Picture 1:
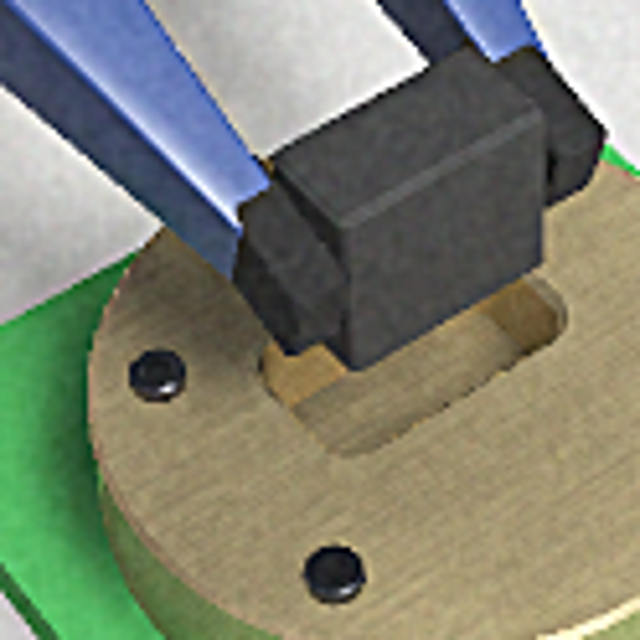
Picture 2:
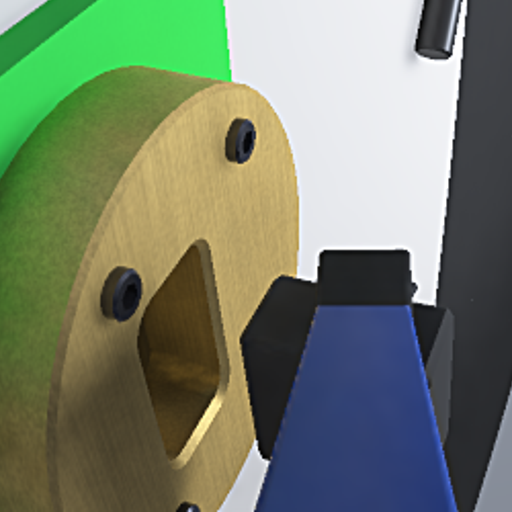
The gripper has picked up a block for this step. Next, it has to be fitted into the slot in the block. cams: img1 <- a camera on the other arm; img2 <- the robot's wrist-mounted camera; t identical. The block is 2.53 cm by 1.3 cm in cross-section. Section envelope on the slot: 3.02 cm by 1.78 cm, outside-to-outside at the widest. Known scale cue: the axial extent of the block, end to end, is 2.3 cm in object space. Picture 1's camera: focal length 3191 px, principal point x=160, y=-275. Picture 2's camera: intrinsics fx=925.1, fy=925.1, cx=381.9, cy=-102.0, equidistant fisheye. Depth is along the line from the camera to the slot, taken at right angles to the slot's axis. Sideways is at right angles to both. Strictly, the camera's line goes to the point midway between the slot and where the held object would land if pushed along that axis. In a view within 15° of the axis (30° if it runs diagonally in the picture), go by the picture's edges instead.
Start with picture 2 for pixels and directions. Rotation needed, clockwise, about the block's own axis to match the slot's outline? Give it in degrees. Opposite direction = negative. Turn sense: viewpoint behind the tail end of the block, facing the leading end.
0
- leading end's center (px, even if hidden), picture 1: x=415, y=285
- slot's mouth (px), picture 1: x=408, y=336
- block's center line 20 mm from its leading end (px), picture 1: x=408, y=150
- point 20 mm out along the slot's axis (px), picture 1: x=401, y=206
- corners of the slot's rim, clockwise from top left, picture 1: x=243, y=352, x=469, y=221, x=573, y=320, x=342, y=460
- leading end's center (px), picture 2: x=266, y=369
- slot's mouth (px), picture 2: x=189, y=359
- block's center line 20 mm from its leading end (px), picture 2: x=416, y=404
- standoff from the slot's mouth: 10.1 mm
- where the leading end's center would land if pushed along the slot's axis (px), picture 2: x=196, y=349
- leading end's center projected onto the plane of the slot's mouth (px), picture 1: x=418, y=349
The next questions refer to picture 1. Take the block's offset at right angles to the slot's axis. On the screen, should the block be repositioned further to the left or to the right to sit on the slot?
It should be repositioned further to the left.
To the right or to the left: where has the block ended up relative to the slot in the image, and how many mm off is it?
To the right, 1.0 mm
